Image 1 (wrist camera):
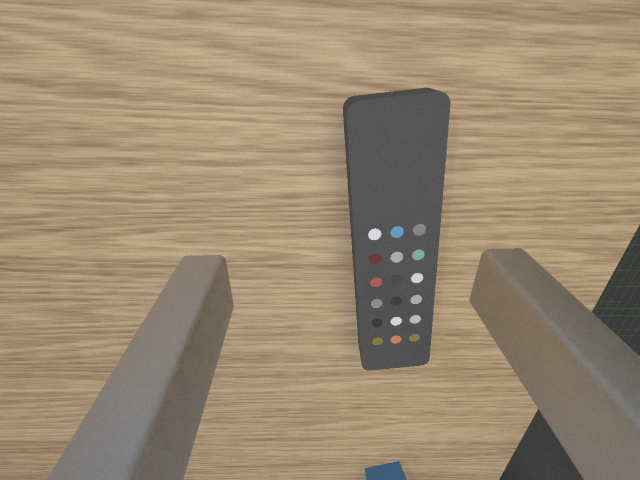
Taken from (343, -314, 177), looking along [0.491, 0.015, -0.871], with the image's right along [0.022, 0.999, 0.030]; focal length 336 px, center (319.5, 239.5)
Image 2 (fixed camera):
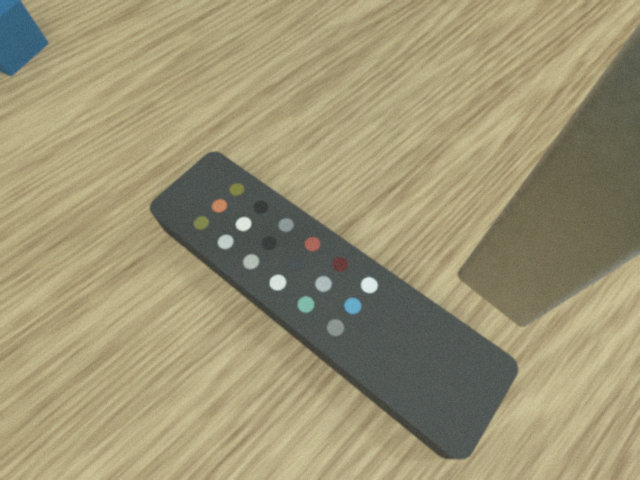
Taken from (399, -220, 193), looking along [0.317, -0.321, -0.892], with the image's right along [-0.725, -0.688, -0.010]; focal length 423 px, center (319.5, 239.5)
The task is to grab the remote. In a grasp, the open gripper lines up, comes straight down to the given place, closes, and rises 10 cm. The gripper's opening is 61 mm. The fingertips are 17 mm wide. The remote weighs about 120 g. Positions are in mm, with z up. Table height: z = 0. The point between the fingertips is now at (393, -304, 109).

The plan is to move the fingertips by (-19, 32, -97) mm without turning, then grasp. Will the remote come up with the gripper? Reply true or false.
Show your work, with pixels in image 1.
Open fingertips: (332, 124) and (460, 122)
Their height above the table: 12 mm
Way in: clear.
The fingers overlap it by 6 mm from their tips.
Width at the pads: 47 mm
Once gripped, the pads press on it head-on.
Weight: about 120 g
Center of mass: (393, 254), 75 mm horizontally from the middle of where it's gripped
The pads can hold that.
Answer: true

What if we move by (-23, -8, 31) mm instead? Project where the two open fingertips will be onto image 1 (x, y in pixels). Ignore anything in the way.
(94, 288) and (543, 277)

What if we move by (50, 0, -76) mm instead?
(274, 273) and (392, 271)
